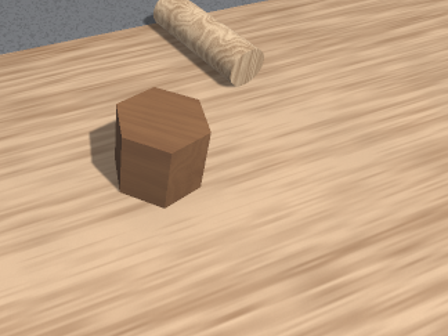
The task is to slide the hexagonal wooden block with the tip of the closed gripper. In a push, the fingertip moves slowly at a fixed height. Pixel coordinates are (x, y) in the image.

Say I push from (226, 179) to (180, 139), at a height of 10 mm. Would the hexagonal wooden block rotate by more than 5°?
Yes
